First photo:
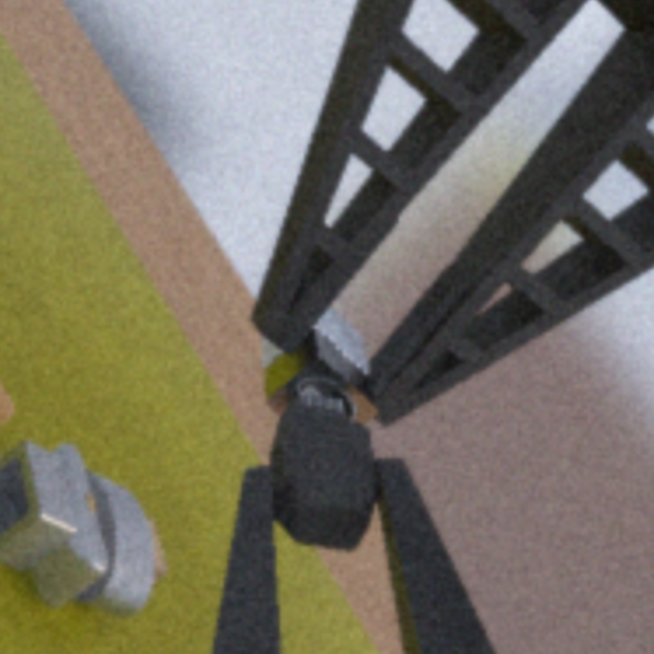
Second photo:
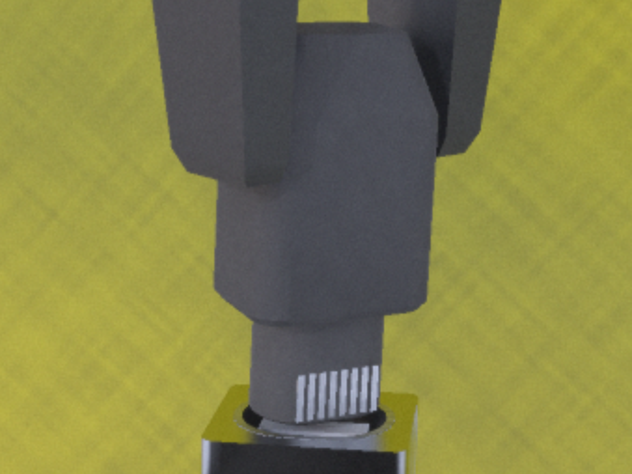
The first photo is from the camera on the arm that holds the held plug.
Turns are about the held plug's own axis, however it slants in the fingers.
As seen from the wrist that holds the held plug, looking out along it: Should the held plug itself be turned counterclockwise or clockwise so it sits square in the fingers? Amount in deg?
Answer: 15° counterclockwise
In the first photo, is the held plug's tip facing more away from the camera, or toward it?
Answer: Away
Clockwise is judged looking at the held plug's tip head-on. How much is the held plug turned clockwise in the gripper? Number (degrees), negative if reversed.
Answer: -15
